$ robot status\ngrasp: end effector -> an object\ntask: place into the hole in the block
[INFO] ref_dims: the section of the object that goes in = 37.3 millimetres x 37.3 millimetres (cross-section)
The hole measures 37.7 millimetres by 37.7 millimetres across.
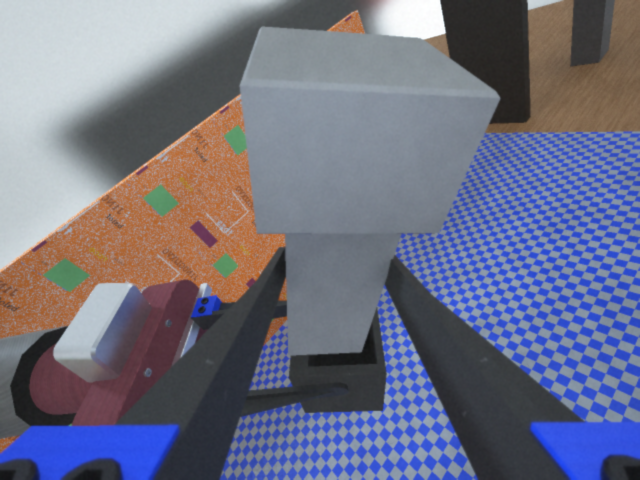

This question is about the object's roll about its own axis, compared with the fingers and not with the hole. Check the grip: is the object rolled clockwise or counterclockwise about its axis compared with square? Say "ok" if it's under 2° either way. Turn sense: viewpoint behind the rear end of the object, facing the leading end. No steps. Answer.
counterclockwise
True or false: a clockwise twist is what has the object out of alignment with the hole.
False
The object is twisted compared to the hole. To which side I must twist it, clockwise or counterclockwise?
Clockwise
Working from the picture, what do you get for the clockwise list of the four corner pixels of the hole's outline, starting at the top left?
(310, 307), (370, 304), (377, 363), (307, 366)
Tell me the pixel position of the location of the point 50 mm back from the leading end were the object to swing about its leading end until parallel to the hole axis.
(310, 262)
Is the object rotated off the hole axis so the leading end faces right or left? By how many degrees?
left, 10°
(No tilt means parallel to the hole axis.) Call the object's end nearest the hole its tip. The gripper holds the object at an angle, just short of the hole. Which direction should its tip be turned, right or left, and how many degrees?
Right, 10 degrees
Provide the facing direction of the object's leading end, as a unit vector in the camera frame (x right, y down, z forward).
[-0.07, 0.71, 0.70]
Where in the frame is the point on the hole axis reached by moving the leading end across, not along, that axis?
(339, 320)
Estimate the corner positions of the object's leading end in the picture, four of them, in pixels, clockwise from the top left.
(290, 297), (349, 295), (358, 351), (290, 354)
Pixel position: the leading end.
(322, 322)
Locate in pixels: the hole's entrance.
(341, 333)
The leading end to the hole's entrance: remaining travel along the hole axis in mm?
14.5 mm
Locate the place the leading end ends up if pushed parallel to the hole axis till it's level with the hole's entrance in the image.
(325, 335)
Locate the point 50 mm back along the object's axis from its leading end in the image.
(329, 261)
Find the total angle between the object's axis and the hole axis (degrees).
10°
